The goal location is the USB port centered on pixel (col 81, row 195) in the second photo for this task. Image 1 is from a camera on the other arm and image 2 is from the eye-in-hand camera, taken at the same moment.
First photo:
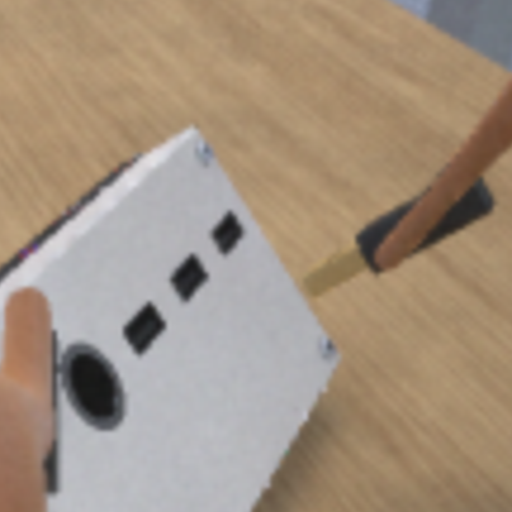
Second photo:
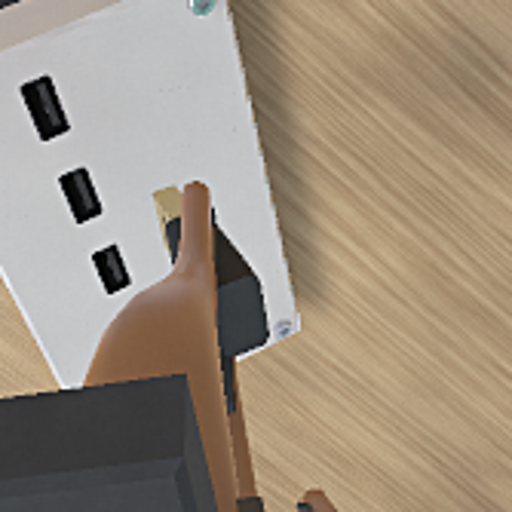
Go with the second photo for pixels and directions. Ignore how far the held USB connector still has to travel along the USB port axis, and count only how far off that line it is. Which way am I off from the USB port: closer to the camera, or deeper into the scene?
Closer to the camera.
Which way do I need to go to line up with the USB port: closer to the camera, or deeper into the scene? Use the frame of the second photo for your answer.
Deeper into the scene.
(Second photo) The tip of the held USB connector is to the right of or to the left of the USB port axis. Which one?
right
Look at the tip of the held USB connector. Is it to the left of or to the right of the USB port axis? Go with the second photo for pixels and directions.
right
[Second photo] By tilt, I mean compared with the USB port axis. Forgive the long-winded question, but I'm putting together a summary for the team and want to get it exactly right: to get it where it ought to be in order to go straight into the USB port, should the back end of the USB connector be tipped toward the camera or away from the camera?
Away
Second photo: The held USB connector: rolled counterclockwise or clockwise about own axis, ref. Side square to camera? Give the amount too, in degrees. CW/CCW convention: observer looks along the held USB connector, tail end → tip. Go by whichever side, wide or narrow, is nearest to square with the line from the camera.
19 degrees clockwise
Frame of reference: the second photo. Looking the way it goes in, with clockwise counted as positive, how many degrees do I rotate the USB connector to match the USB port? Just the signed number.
-7
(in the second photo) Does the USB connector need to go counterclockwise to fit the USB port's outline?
Yes
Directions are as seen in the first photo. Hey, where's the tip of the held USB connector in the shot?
(312, 281)
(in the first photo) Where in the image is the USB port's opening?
(188, 277)
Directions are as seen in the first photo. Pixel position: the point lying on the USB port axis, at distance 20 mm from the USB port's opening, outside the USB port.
(272, 233)
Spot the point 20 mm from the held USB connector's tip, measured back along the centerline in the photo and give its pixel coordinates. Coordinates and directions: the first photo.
(408, 229)
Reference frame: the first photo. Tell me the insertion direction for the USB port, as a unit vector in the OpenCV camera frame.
[-0.72, 0.35, 0.60]
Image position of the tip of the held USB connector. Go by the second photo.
(169, 215)
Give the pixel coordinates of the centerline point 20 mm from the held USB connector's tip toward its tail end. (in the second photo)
(207, 269)
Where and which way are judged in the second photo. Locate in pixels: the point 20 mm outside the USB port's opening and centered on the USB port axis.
(113, 258)
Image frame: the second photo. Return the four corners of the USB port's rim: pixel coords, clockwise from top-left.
(59, 178), (83, 167), (101, 212), (78, 222)
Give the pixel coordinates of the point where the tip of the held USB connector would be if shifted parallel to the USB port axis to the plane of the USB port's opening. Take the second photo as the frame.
(133, 156)
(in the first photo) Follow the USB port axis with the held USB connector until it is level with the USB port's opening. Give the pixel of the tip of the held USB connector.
(229, 322)
